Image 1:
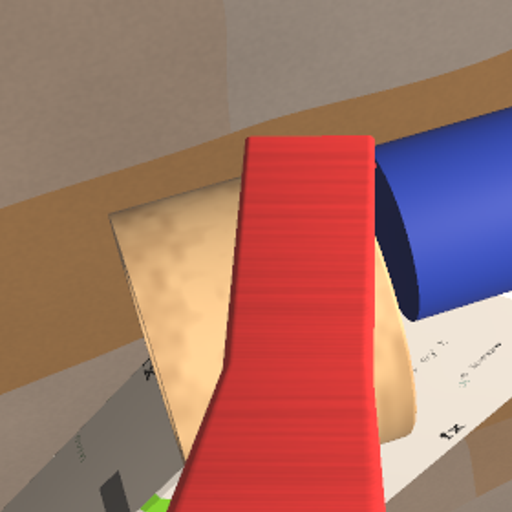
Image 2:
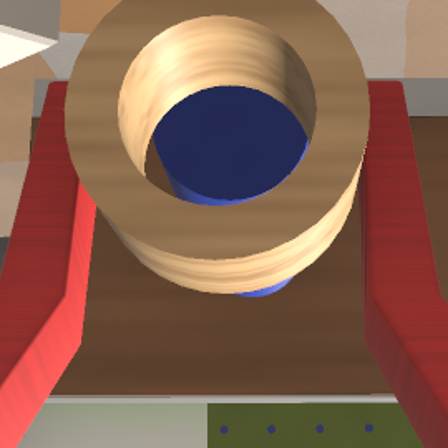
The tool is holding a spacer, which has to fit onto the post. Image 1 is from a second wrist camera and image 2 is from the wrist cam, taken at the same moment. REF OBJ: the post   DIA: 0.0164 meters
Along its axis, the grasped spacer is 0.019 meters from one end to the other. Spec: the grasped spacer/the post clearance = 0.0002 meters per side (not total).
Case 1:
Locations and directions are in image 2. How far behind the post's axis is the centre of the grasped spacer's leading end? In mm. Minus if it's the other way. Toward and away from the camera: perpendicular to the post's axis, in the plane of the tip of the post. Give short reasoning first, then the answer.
Image 2: leading end at (228, 165), post at (230, 123)
Image 1: leading end at (365, 294), post at (387, 235)
Let g be the gap along the axis, d the offset away from image 2's camera, and s the offset to the right in image 2
s ≈ -1.0 mm
In image 2 it looks -4.0 mm out along the axis: 0.28 g + 0.96 d + 0.01 s = -4.0
In image 1 it looks 3.3 mm out along the axis: 0.98 g + 0.15 d - 0.14 s = 3.3
Solving: g = 4.0 mm, d = -5.3 mm
Answer: -5.3
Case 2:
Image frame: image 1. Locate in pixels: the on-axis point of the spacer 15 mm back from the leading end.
(200, 344)
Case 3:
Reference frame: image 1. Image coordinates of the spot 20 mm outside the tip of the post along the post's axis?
(174, 299)
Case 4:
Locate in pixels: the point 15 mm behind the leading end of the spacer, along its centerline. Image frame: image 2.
(220, 122)
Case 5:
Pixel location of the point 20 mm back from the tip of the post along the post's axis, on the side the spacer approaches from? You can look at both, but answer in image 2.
(219, 60)
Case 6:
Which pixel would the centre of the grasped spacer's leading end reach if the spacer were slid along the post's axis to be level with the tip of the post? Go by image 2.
(230, 174)
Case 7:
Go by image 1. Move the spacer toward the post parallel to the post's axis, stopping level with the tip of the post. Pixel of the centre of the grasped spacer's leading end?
(408, 281)
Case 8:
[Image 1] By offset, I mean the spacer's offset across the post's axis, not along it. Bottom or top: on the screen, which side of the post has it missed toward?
bottom
